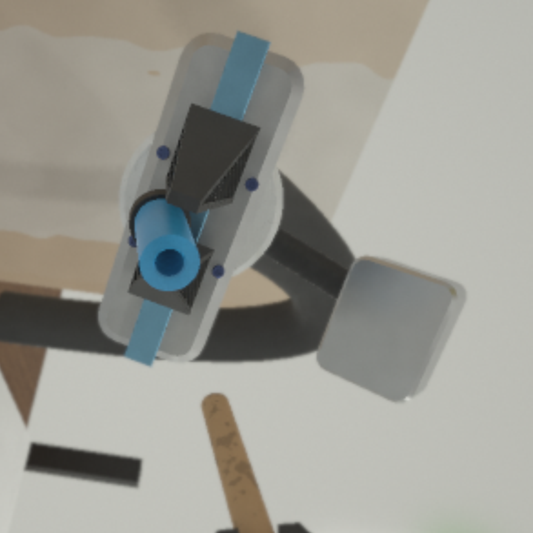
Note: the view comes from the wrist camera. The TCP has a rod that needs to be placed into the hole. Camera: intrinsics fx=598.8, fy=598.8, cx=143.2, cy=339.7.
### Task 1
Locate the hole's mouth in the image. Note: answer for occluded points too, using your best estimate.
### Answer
(169, 263)
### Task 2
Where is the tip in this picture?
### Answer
(215, 404)
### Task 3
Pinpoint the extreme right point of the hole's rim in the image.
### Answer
(183, 259)
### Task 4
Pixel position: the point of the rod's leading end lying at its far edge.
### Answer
(218, 416)
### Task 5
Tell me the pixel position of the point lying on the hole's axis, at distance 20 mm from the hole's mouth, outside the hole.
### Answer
(178, 298)
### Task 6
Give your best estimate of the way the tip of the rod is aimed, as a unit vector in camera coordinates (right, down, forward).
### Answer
[-0.06, -0.43, 0.90]
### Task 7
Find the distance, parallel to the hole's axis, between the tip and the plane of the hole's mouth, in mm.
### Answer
26.0 mm
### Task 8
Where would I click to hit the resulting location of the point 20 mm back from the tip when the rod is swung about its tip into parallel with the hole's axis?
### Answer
(230, 462)
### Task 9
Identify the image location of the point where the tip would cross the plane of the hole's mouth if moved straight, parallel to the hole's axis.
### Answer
(199, 347)
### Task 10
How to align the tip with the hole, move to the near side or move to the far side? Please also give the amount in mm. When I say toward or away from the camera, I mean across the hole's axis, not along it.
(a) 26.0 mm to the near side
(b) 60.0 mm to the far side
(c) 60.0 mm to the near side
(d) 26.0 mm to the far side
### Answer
a
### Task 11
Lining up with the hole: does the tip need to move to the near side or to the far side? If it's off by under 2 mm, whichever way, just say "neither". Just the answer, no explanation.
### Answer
Near side
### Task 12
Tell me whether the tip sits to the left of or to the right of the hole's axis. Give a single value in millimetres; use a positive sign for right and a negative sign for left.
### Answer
+2.1
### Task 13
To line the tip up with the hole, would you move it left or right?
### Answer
Left
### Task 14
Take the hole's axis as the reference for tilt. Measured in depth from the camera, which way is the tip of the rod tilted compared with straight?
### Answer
Away from the camera
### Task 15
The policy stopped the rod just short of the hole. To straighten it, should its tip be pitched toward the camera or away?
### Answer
Its tip should be pitched toward the camera.
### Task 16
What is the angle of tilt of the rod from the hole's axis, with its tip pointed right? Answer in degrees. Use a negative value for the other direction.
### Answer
-1
